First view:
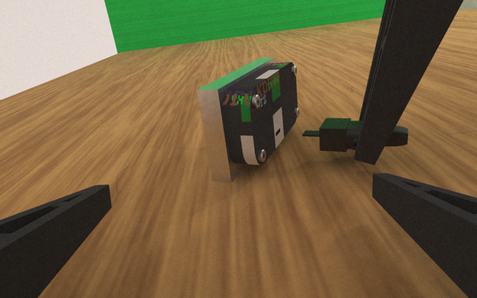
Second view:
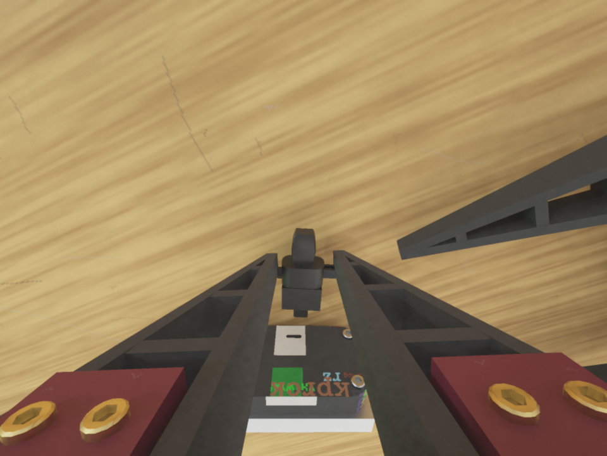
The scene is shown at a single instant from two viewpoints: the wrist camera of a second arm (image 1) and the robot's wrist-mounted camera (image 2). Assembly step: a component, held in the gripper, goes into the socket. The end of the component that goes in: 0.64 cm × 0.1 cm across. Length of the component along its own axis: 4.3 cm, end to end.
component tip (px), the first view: (304, 133)
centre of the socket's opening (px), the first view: (278, 132)
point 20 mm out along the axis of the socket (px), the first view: (319, 133)
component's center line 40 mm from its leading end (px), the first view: (399, 136)
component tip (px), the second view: (300, 316)
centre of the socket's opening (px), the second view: (293, 336)
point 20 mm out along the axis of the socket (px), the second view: (294, 304)
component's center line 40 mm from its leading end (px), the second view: (304, 238)
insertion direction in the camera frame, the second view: [-0.03, 0.89, 0.45]
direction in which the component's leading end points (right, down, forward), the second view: [-0.04, 0.89, 0.45]
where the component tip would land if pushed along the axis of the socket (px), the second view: (299, 337)
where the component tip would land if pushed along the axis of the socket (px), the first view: (276, 132)

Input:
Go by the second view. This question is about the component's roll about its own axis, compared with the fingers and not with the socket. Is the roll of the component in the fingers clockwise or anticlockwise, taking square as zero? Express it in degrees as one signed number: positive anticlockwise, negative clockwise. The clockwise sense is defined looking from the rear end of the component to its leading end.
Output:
-2.2

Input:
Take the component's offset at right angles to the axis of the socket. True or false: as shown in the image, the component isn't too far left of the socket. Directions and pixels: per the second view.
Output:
True

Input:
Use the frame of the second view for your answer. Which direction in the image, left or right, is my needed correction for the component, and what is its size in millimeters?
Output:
Left, 2.8 mm

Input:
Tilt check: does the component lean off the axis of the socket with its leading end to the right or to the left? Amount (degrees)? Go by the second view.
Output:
left, 0.5°

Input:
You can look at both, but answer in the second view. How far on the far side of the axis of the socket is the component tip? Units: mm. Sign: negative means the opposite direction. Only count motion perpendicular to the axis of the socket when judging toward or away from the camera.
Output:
-0.7

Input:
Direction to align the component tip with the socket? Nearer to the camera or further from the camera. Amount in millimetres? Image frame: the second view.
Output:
further, 0.7 mm

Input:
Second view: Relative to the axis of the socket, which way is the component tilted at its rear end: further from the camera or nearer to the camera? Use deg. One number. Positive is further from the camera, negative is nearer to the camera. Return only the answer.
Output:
0.0

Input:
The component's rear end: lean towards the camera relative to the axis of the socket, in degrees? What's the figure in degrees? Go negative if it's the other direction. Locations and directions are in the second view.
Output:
0.0

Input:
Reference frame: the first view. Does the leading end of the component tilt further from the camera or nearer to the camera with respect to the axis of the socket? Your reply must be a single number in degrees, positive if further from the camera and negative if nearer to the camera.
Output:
0.4
